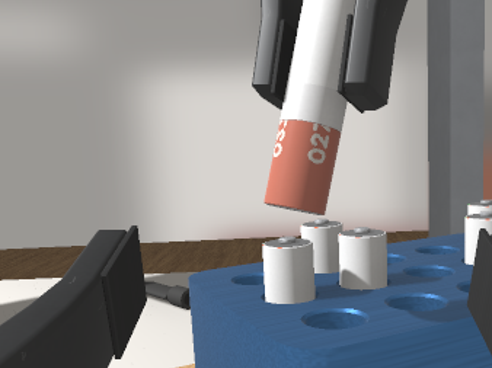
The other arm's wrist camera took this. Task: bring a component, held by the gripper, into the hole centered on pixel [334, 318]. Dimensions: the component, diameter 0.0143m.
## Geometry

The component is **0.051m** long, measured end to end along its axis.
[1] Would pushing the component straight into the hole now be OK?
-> No. Tilt the component's tail end 14° left and 8° toward the camera, pivoting on its tip. Move the component 8.6 mm right and 5.7 mm away from the camera. Then push it straight in.
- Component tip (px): [294, 210]
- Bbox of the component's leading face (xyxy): [263, 204, 324, 216]
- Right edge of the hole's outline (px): [365, 317]
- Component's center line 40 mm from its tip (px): [328, 37]
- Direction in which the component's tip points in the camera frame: [-0.19, 0.98, 0.03]
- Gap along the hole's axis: 27.9 mm
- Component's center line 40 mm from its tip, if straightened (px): [285, 27]
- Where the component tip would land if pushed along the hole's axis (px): [299, 326]
